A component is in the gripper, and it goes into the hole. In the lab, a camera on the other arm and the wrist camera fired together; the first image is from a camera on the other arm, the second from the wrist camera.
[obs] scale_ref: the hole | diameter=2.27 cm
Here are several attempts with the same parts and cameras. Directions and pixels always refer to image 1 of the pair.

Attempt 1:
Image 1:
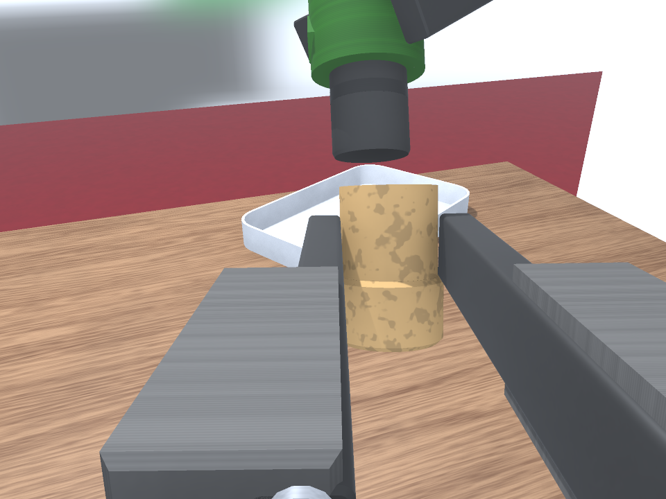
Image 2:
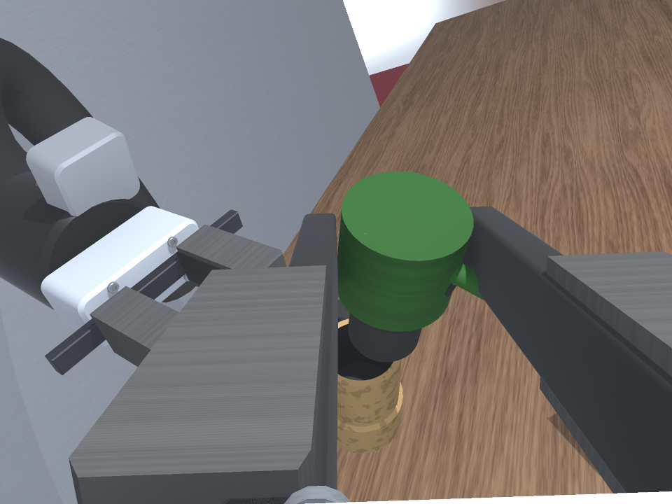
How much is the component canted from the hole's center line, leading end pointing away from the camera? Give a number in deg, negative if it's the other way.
-6
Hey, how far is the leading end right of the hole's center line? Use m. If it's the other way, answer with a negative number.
-0.0046
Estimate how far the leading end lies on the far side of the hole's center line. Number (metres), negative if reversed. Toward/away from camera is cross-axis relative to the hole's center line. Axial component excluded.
0.0056
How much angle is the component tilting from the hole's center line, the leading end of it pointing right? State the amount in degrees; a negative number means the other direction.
2

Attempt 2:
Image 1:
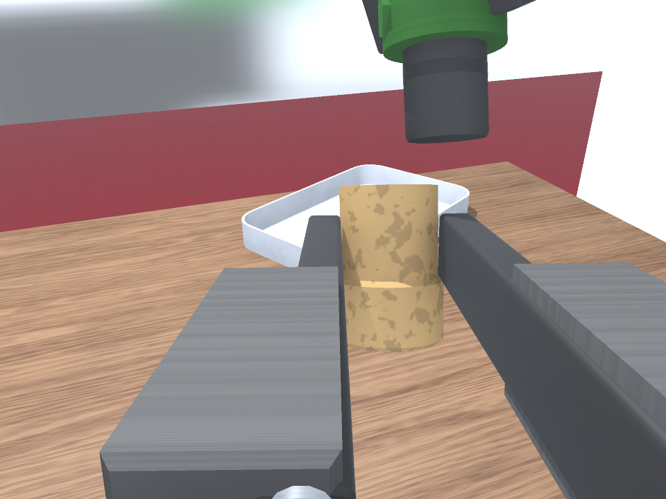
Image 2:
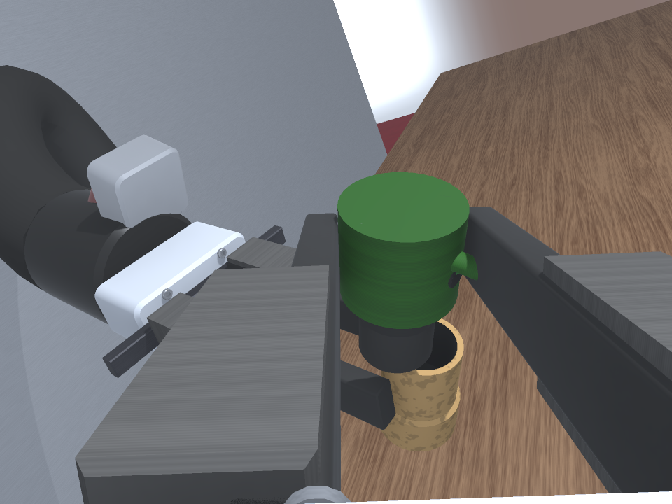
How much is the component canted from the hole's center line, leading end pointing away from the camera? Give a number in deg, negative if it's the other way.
1
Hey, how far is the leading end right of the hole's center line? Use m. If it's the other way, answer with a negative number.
0.0157
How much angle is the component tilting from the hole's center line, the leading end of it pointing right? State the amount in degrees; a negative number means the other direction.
2

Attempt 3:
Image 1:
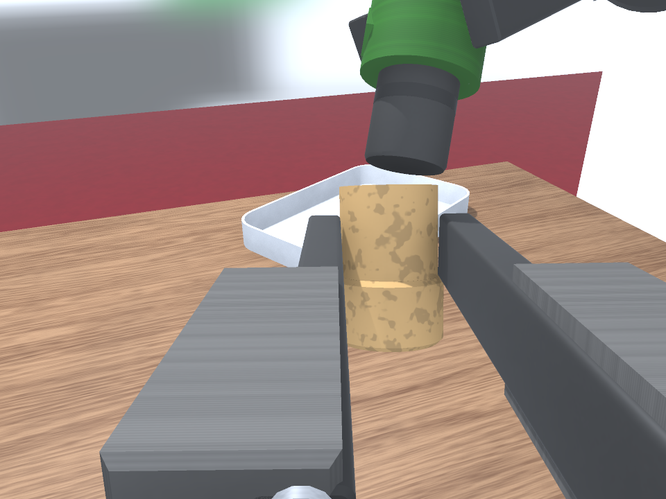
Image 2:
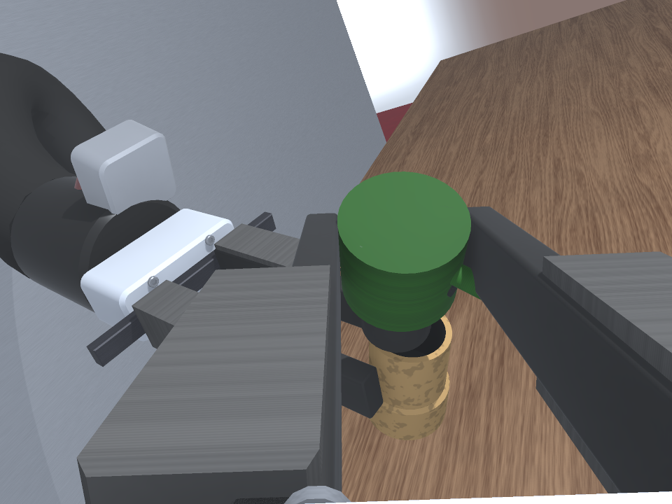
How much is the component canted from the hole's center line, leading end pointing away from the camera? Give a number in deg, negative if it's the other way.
-8
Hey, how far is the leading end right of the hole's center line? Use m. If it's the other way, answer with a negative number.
0.0044
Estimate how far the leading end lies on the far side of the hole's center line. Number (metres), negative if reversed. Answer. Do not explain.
-0.0027
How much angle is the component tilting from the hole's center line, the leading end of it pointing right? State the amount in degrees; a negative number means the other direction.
-10

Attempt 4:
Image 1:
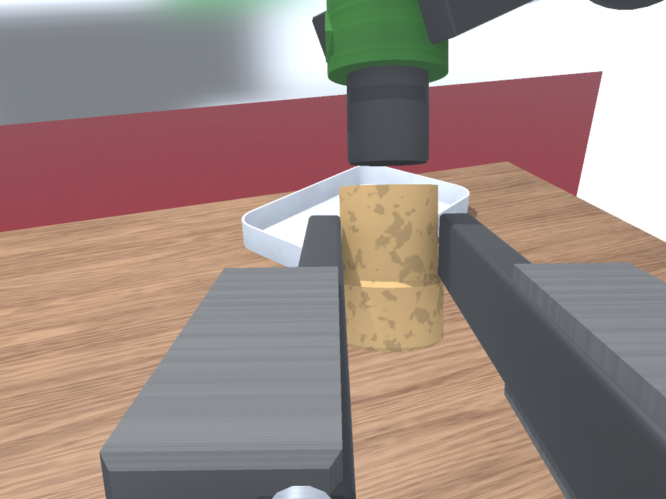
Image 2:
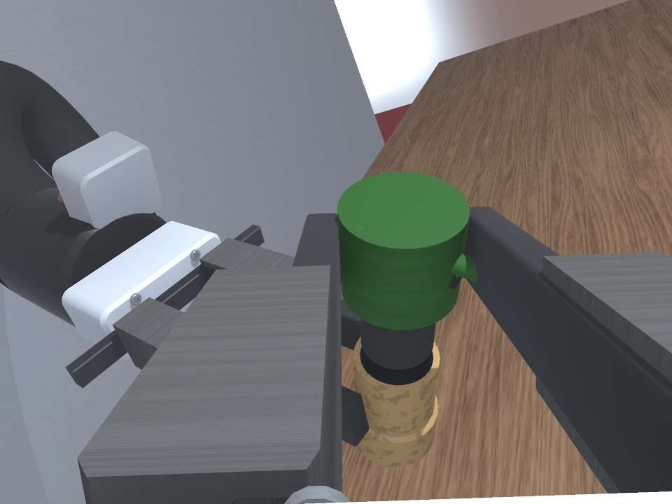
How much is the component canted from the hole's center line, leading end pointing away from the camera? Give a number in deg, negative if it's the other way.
0
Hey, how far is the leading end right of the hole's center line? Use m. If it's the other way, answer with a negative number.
0.0000
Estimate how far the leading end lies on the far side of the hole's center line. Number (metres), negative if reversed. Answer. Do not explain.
0.0000
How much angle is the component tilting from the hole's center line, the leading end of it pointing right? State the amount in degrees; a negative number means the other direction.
0

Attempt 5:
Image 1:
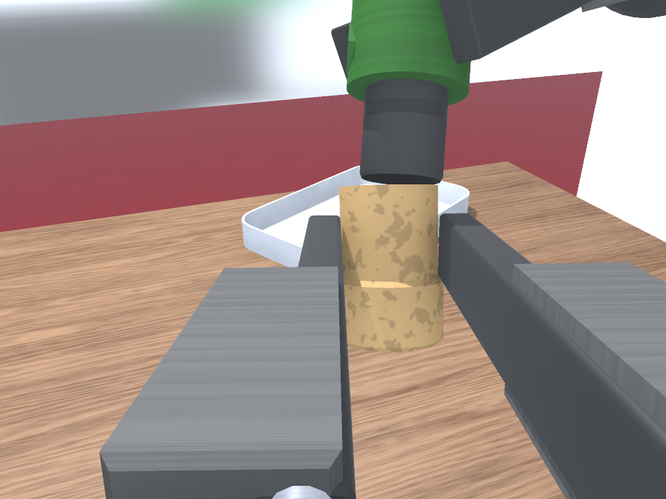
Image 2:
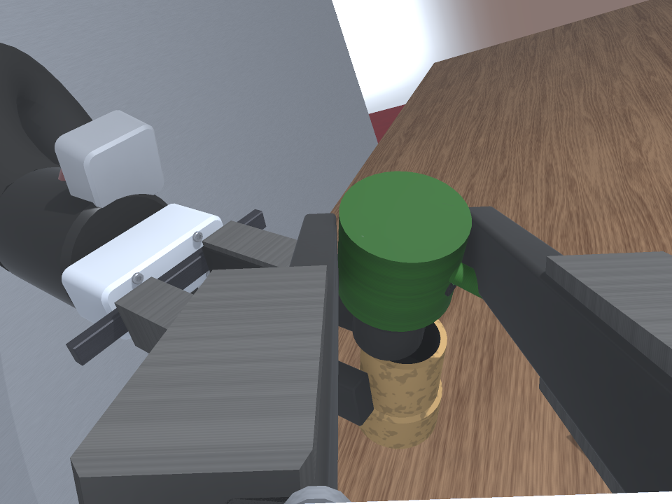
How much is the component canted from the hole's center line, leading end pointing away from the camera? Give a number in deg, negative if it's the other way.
-6
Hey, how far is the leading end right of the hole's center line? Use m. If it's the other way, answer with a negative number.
0.0033
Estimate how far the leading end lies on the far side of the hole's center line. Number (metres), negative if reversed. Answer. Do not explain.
-0.0039
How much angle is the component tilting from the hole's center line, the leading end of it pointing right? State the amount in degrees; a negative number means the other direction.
-4
